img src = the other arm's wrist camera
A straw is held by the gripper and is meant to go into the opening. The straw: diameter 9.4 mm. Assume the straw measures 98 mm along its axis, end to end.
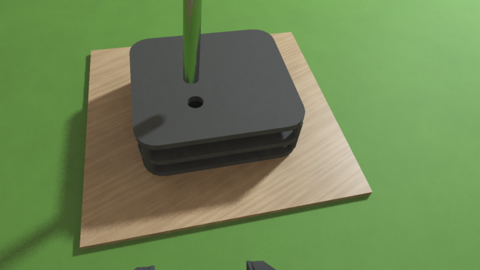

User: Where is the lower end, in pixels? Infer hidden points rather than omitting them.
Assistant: (191, 78)
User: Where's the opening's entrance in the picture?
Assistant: (195, 102)
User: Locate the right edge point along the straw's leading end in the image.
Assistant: (198, 79)
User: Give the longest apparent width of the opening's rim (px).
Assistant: 16 px
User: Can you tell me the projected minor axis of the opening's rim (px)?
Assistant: 12 px
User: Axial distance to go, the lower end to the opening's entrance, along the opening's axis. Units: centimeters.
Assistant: 1.8 cm
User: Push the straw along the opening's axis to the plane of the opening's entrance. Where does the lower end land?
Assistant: (192, 99)
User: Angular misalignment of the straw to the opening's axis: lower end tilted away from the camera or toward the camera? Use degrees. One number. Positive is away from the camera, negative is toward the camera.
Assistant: -6
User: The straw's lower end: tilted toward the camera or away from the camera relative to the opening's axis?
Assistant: Toward
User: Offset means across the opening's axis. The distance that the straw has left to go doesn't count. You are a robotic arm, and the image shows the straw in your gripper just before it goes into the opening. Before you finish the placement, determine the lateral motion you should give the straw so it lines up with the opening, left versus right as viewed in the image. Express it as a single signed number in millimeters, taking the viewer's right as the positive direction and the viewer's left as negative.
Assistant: +2 mm
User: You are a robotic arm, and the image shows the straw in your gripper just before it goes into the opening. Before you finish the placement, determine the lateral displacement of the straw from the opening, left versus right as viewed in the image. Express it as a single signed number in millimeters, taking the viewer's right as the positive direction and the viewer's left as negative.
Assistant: -2 mm
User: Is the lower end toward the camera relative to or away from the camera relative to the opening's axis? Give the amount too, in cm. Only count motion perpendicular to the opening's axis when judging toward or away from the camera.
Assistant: Away, 0.2 cm
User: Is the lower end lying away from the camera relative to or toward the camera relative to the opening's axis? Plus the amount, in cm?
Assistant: Away, 0.2 cm
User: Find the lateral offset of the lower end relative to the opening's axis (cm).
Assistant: 0.3 cm
